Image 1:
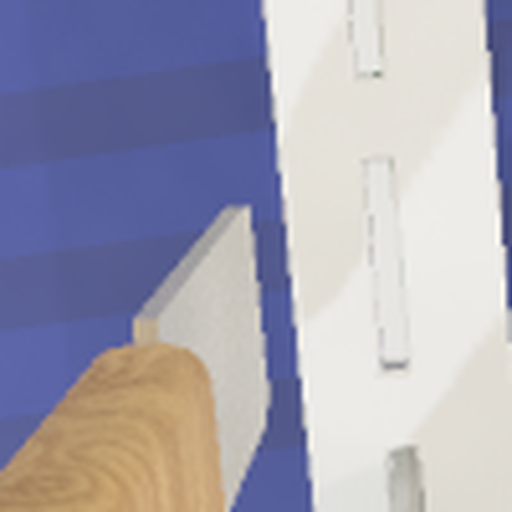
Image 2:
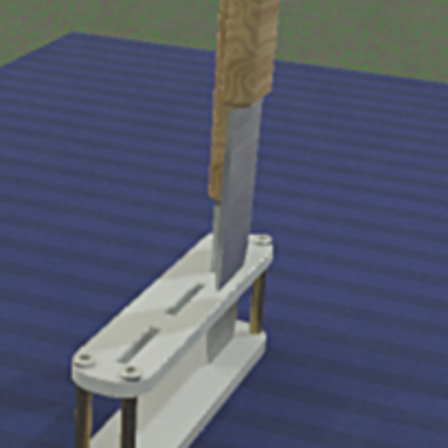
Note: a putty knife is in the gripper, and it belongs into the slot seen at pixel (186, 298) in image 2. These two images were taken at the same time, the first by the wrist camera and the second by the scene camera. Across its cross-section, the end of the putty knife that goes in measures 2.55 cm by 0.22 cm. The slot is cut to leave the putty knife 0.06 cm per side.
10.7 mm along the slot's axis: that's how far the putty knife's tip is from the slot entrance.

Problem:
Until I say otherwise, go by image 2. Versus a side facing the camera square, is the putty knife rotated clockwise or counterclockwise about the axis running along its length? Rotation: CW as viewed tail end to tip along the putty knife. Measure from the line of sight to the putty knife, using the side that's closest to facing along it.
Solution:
clockwise
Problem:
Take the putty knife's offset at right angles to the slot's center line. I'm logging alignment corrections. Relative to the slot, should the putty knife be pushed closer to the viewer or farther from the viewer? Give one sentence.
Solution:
It should be pushed farther from the viewer.
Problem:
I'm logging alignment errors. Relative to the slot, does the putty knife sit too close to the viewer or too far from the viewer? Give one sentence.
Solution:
It sits too close to the viewer.
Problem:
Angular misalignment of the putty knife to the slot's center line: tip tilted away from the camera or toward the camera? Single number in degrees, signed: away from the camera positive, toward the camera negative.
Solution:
1
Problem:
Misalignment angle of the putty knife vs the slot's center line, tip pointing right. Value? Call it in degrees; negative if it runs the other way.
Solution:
-1
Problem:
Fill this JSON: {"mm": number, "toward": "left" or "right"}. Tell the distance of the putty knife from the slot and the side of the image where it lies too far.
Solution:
{"mm": 14.5, "toward": "right"}
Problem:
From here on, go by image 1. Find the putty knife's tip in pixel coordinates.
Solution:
(254, 301)
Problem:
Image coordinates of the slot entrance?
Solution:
(385, 267)
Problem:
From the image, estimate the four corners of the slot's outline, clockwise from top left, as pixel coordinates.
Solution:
(362, 163), (389, 161), (407, 370), (381, 372)
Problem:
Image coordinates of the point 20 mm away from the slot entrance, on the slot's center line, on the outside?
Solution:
(380, 304)
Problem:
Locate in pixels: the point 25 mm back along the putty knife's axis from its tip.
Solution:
(224, 353)
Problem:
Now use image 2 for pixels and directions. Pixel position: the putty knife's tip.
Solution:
(230, 278)
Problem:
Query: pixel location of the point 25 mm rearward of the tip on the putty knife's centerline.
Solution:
(236, 209)
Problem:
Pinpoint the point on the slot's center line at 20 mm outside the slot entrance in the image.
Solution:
(189, 244)
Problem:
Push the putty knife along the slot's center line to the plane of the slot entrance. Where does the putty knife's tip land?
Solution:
(228, 307)
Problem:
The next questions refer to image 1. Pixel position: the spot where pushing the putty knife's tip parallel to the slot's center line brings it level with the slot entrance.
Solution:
(263, 281)
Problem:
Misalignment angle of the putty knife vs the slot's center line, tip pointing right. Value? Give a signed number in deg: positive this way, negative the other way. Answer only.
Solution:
1
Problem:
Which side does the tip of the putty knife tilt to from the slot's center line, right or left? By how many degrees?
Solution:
right, 1°
